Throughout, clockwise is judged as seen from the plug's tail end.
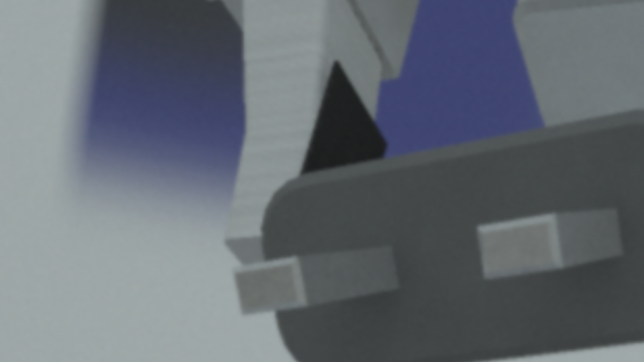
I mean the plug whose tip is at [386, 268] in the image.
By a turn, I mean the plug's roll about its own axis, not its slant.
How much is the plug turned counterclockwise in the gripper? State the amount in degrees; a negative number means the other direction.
-4

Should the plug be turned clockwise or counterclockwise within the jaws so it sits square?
Counterclockwise

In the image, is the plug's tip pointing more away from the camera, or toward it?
Toward
